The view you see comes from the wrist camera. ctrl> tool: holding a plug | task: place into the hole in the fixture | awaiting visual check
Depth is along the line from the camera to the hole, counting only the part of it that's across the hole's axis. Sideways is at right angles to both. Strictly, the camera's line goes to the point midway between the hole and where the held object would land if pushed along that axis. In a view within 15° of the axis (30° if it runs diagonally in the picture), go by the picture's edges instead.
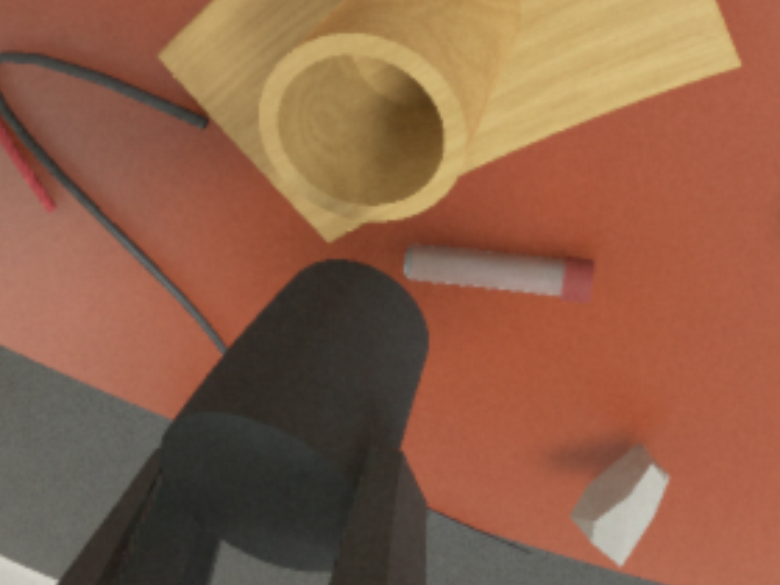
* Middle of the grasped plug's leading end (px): (353, 329)
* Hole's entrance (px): (358, 135)
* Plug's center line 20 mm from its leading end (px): (305, 414)
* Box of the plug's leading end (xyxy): [282, 259, 429, 390]
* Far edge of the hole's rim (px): (330, 196)
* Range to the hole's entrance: 11.3 cm
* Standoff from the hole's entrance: 22.7 mm
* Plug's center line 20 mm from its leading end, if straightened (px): (317, 433)
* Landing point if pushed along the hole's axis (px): (389, 237)
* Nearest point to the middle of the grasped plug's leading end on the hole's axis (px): (306, 221)

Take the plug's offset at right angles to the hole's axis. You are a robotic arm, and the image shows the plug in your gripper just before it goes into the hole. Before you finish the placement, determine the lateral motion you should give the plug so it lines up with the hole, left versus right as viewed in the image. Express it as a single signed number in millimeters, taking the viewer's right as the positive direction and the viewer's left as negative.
-13.5 mm

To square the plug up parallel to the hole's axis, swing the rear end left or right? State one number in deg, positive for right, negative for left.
7.8

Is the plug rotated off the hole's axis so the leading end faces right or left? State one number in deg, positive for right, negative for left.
7.8

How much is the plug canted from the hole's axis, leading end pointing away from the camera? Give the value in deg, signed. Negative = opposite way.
8.8

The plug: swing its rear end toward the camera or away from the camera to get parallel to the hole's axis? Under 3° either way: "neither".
Away

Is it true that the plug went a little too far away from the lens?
Yes
